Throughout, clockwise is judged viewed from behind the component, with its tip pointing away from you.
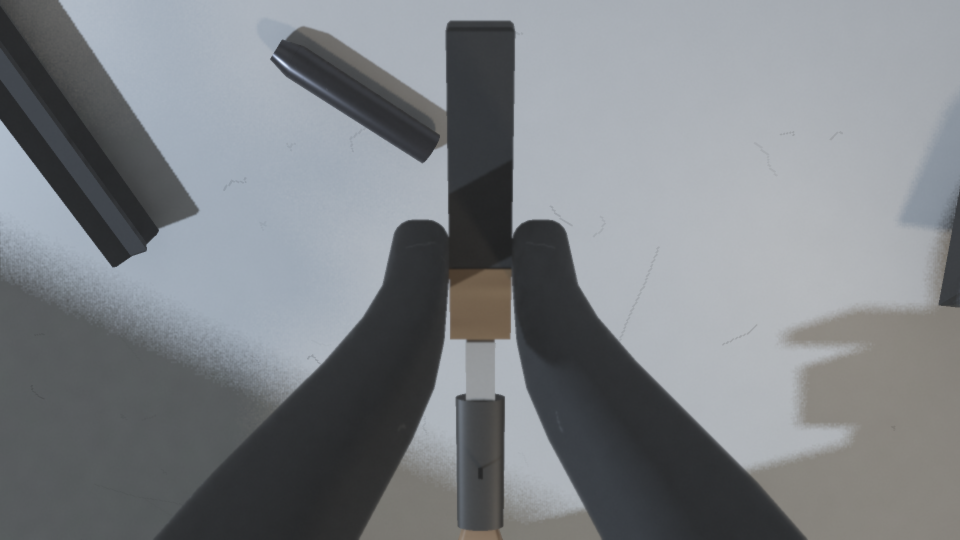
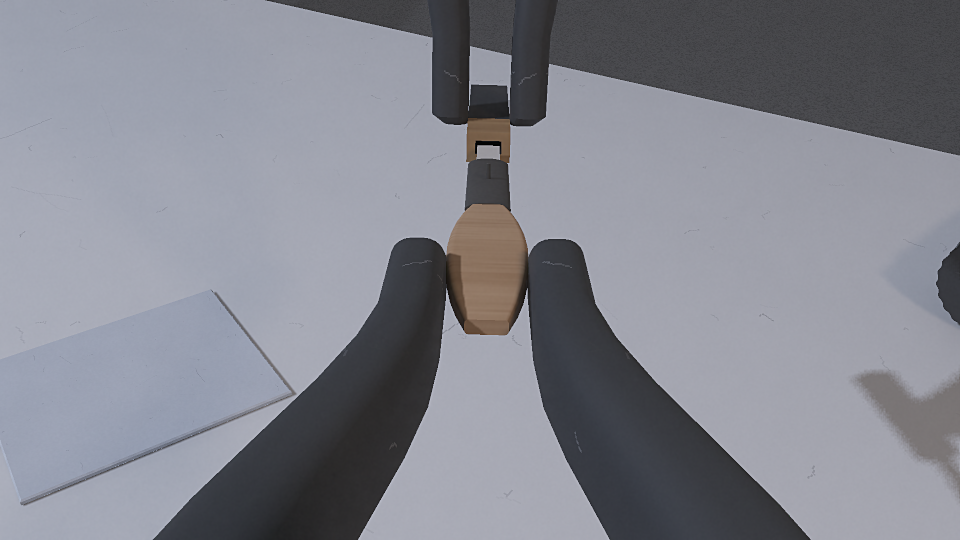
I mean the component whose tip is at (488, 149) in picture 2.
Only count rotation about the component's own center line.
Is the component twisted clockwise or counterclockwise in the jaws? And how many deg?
clockwise, 1°
